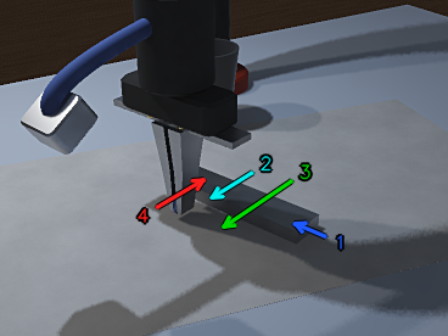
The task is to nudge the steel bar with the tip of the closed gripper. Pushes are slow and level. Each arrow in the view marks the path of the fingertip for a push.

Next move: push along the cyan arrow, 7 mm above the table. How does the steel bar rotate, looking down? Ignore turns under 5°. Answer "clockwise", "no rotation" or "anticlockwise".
anticlockwise
